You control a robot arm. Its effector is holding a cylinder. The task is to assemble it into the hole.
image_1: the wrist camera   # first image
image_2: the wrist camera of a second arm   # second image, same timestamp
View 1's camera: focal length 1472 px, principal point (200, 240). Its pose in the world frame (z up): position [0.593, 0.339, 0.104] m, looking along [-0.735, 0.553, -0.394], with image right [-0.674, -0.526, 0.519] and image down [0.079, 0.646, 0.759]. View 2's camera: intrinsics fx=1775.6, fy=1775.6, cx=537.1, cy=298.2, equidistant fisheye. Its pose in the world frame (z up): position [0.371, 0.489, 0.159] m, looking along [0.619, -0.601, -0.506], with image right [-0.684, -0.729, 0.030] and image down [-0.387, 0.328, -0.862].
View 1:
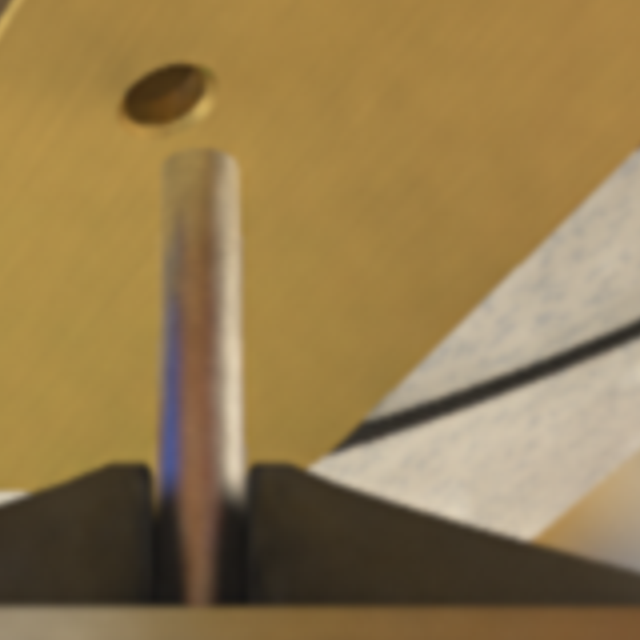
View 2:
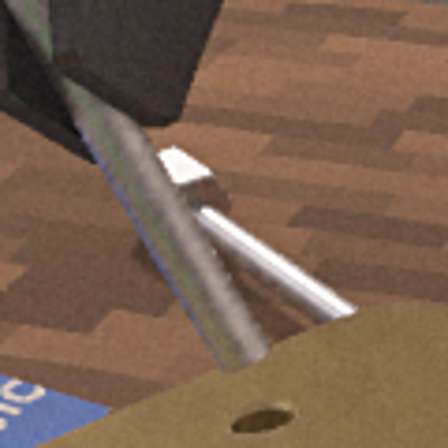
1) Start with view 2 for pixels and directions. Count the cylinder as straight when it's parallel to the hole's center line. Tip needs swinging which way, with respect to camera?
Away from the camera.
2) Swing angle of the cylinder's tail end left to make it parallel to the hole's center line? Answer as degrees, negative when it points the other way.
-19
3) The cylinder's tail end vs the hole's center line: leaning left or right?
left
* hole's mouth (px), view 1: (168, 101)
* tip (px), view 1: (200, 172)
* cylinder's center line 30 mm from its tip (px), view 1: (200, 535)
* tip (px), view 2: (247, 360)
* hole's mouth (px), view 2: (261, 416)
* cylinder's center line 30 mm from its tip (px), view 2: (107, 122)
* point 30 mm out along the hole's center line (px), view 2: (209, 158)
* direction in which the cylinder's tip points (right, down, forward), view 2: [0.46, 0.85, 0.26]
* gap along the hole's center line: 0.71 cm
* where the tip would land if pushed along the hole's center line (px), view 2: (259, 419)
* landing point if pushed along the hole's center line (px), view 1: (169, 107)
